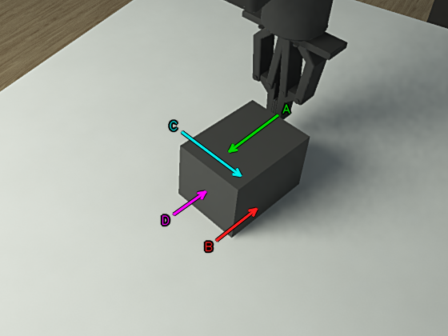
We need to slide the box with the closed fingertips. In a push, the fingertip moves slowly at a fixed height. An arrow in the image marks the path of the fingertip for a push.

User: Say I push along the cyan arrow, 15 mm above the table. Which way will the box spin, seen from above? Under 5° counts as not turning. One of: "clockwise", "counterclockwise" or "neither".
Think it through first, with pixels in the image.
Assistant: The push goes from (182, 132) to (240, 175).
In the image, it goes mostly right.
The center of mass is at (242, 165). Projected to the push's height, it's at (241, 175).
The push's line passes through the center of mass.
Pushing right, through the center of mass, slides it with almost no turn.
Answer: neither
